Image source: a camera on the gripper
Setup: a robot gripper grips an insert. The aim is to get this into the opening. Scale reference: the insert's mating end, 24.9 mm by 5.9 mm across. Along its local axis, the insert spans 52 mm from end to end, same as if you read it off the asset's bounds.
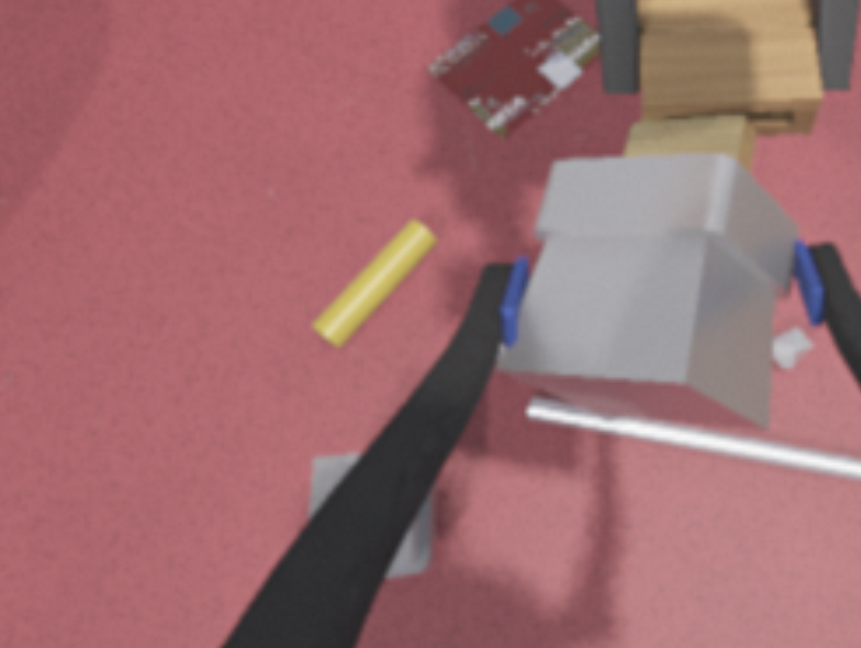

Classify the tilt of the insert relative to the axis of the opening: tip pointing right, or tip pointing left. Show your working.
Tip at (694, 125)
50 mm back along its center line: (638, 389)
If it were straight, that would be at (711, 392)
The difference has a component of 72.1 px left
At about 5.98 px/mm, that's 72.1 / 5.98 = 12.1 mm
Its rear end leans asin(12.1 / 50) = 14° that way, so its tip points right
Answer: Right
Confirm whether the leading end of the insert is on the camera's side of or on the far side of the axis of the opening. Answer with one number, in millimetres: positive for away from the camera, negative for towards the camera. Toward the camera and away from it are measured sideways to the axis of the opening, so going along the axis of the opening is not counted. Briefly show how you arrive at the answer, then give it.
Tip at (694, 125), opening at (731, 120)
Gap along the axis ≈ 3.0 mm
Pushed straight in, it lands at (693, 111)
Its miss has a component of 11.8 px towards the camera
Scale that way ≈ 2.27 px/mm
Offset = 11.8 / 2.27 = 5.2 mm
Answer: -5.2
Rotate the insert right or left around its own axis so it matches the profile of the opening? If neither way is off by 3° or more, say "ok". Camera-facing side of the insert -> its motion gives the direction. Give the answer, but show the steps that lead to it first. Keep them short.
Across its tip, its midline runs from (642, 128) to (748, 121)
Matched to the opening, that would run from (634, 115) to (753, 135)
So it's rolled about 28° left
Answer: Right
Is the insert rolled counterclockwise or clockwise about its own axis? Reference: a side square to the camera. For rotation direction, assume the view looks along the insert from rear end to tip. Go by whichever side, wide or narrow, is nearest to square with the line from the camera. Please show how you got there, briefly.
Across its tip, its midline runs from (642, 128) to (748, 121)
Square to the camera, that would run from (634, 113) to (753, 137)
So it's rolled about 32° counterclockwise
Answer: Counterclockwise
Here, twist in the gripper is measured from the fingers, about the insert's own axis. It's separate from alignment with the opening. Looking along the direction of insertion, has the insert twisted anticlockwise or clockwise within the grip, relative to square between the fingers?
anticlockwise
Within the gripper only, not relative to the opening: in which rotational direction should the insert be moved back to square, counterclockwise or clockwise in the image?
Clockwise
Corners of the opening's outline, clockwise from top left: (666, 115), (795, 109), (792, 125), (667, 131)
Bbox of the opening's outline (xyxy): [666, 109, 795, 131]
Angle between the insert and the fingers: 47°
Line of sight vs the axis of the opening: 64°
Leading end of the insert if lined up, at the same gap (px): (732, 133)
